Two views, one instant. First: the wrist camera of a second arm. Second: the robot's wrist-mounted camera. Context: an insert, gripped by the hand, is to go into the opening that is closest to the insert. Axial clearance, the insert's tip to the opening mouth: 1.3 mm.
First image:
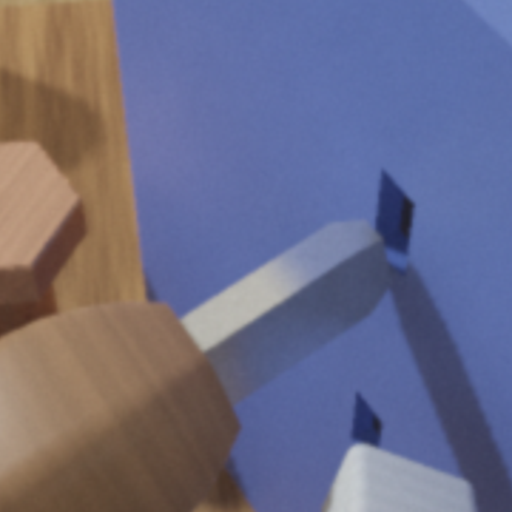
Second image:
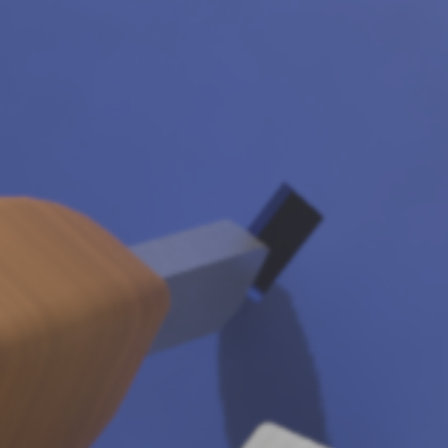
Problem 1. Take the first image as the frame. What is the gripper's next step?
Tilt the insert's back end 6° toward the top of the picture and 10° toward the viewer, pivoting on its tip. Roll it 5° clockwise, as seen from its back end. Move the insert 1.8 mm toward the top of the picture and 3.3 mm toward the viewer. Then guide it straight in.
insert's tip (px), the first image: x=379, y=251
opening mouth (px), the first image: x=393, y=224
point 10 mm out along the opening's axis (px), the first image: x=310, y=267
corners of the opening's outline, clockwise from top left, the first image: x=381, y=166, x=415, y=204, x=404, y=279, x=373, y=242
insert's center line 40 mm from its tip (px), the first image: x=37, y=475
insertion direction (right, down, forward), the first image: [0.82, -0.41, 0.40]
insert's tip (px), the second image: x=242, y=269
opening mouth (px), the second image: x=270, y=243
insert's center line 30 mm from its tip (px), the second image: x=50, y=330
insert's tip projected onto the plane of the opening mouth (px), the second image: x=248, y=268
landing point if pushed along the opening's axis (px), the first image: x=389, y=246
